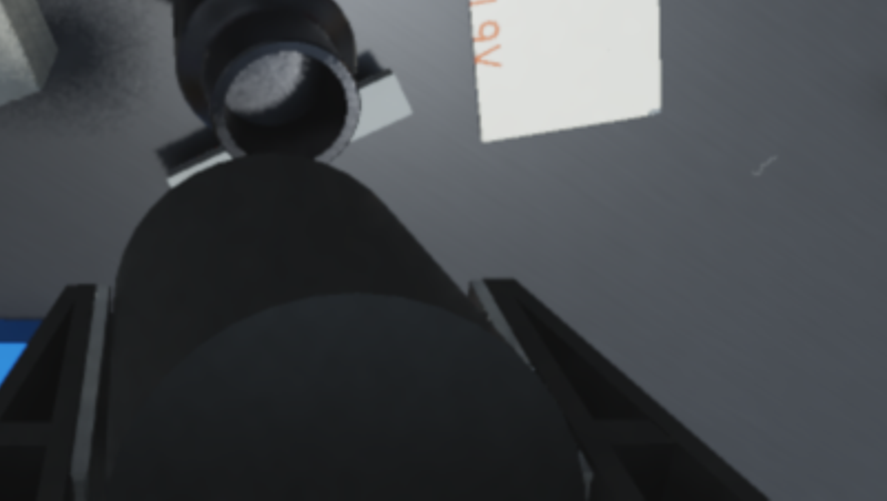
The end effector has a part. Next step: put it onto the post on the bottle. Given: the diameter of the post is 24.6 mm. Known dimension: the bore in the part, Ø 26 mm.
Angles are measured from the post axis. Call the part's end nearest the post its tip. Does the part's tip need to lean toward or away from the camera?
It needs to lean toward the camera.
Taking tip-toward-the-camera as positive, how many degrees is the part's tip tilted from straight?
-8.1 degrees
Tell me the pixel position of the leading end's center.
x=267, y=302
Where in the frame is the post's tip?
x=286, y=110
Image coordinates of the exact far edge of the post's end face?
x=304, y=172
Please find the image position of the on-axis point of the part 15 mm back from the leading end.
x=304, y=408
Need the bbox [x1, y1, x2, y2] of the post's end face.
[213, 42, 358, 175]
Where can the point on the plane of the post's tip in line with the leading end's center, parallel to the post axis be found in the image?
x=226, y=111
